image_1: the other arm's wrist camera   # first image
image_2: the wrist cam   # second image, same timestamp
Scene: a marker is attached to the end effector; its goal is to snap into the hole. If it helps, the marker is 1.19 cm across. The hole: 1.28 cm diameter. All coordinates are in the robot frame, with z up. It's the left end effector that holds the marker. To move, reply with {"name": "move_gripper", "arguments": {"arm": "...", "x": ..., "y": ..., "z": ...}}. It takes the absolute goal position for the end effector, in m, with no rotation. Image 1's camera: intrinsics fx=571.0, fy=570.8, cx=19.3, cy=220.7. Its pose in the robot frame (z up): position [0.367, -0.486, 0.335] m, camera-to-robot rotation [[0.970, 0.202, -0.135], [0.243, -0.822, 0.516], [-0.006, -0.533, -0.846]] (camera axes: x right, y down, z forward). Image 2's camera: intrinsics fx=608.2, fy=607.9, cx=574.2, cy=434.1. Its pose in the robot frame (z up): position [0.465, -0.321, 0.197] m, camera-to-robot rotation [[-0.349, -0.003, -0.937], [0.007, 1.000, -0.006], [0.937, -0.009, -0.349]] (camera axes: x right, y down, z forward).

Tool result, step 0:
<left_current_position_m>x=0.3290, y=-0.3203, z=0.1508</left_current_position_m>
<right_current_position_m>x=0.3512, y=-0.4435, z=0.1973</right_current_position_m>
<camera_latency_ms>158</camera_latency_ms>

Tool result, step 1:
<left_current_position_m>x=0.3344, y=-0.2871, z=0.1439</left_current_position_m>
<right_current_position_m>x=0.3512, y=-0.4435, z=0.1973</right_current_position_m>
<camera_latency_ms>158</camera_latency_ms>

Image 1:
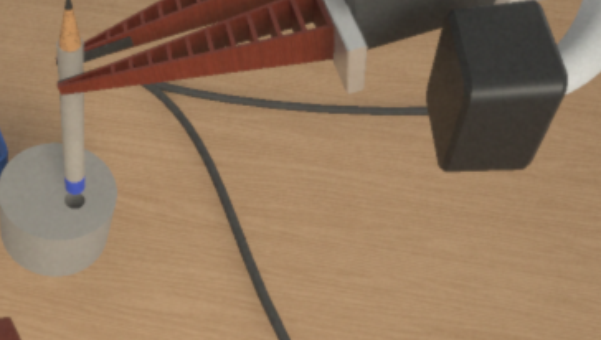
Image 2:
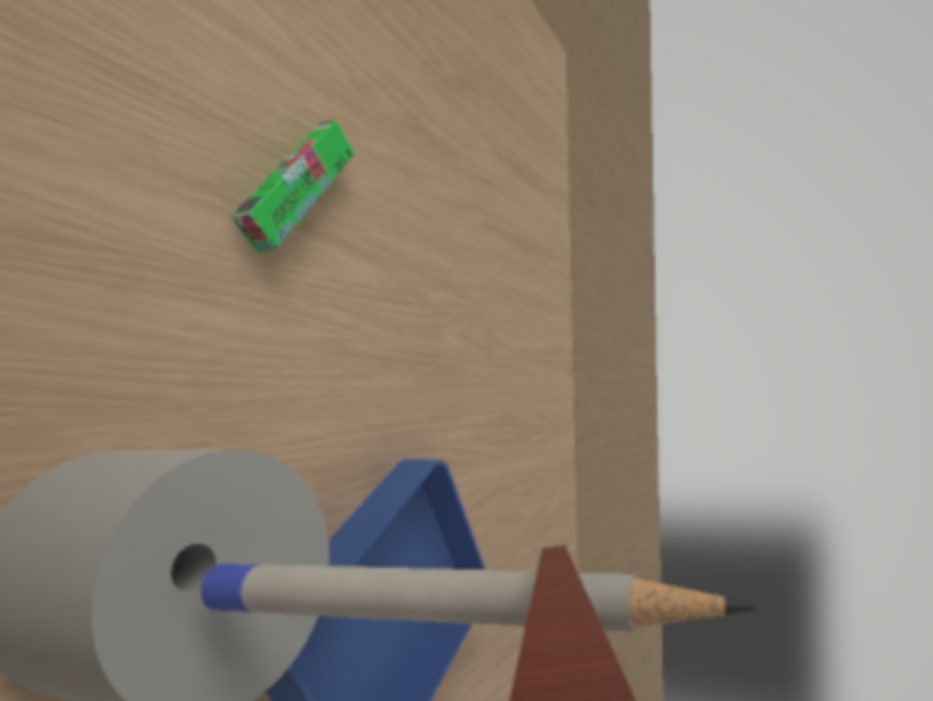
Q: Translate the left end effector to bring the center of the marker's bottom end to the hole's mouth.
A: {"name": "move_gripper", "arguments": {"arm": "left", "x": 0.3356, "y": -0.2918, "z": 0.1372}}
